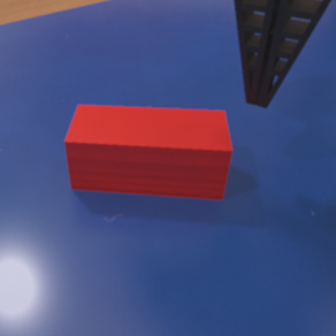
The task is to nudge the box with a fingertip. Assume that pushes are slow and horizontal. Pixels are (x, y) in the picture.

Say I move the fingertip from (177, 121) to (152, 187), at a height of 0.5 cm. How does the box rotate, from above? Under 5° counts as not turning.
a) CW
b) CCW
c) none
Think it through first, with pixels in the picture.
In the picture, it goes mostly down.
The center of mass is at (147, 150). Projected to the push's height, it's at (146, 164).
The push's line passes right of the center of mass.
Pushing down, right of the center of mass, turns it clockwise.
Answer: a
